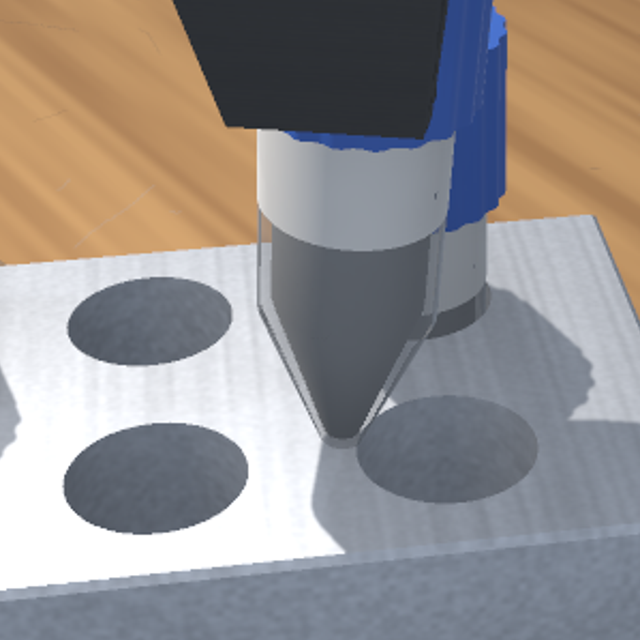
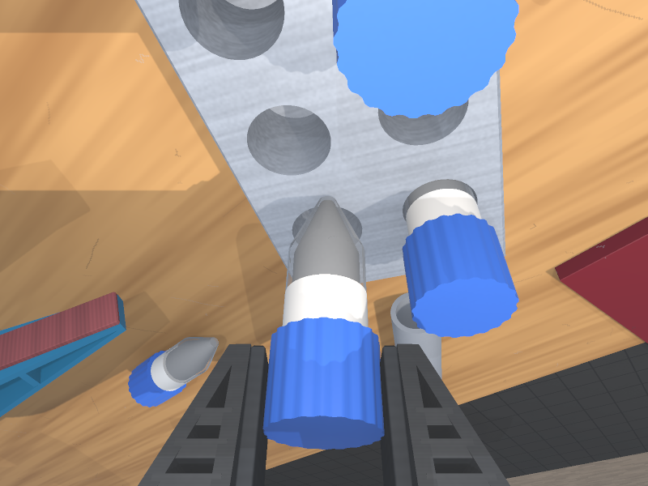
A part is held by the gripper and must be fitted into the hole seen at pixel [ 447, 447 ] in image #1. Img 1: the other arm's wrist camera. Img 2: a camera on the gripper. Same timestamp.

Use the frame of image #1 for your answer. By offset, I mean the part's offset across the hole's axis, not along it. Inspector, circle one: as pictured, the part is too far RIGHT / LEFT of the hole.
Left
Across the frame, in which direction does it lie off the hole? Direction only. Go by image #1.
left
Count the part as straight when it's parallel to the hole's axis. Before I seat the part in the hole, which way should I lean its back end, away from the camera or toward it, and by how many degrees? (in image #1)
Away from the camera, by 2.2 degrees.
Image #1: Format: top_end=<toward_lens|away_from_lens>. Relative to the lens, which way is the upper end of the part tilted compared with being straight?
top_end=toward_lens
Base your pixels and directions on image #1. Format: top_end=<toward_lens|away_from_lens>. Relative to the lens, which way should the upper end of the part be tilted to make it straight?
top_end=away_from_lens
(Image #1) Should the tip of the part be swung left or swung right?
It should be swung right.
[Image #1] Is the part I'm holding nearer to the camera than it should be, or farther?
It's farther than it should be.
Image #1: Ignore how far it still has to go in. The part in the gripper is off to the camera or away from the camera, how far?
Away from the camera, 1.7 mm.
